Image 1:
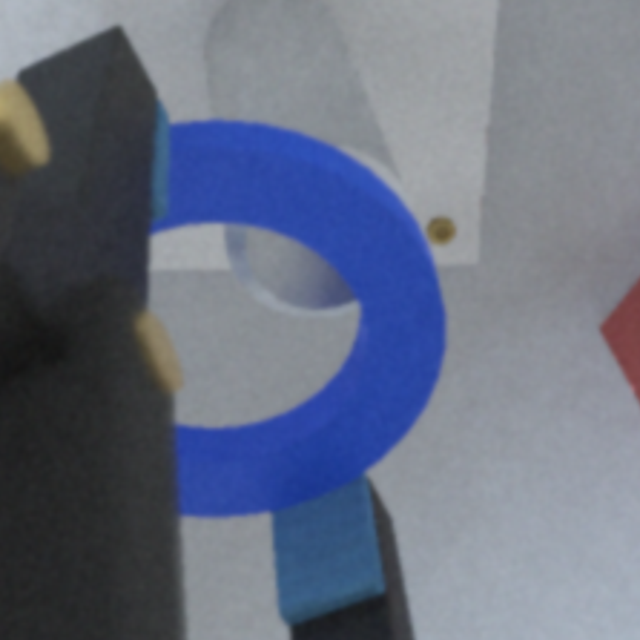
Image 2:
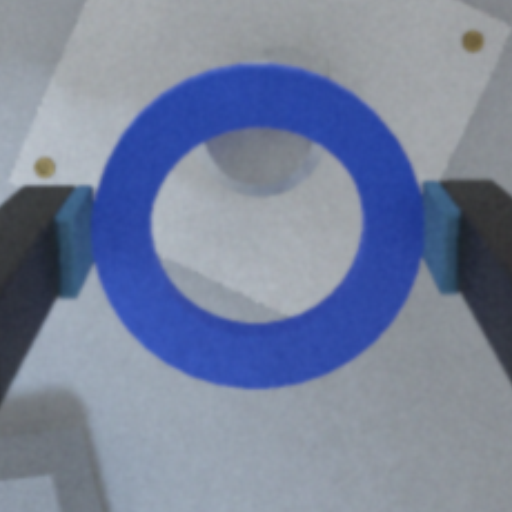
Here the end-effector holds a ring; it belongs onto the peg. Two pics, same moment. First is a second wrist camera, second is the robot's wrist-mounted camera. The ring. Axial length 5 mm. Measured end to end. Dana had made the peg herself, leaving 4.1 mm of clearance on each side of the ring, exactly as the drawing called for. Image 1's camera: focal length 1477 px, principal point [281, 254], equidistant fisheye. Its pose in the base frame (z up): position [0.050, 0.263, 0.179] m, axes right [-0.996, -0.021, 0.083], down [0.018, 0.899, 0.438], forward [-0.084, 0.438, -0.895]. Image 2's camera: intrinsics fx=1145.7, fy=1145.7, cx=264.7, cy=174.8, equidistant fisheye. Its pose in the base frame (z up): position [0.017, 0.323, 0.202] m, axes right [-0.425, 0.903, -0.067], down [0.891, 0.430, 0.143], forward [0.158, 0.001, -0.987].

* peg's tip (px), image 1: [322, 242]
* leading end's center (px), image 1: [215, 316]
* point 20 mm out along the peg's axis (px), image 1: [349, 351]
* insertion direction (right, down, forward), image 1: [-0.08, -0.44, 0.90]
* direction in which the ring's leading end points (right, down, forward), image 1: [-0.06, -0.55, 0.83]
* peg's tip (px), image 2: [258, 130]
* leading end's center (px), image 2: [257, 223]
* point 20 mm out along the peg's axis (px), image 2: [244, 150]
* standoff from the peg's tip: 5 mm
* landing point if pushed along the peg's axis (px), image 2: [260, 217]
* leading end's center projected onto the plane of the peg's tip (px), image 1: [213, 292]
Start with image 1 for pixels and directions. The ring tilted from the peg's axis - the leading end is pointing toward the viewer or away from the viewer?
toward
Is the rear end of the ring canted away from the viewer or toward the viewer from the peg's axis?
away
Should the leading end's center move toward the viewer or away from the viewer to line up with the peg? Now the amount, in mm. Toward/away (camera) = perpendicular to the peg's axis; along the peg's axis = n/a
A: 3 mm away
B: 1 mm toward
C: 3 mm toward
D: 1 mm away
C
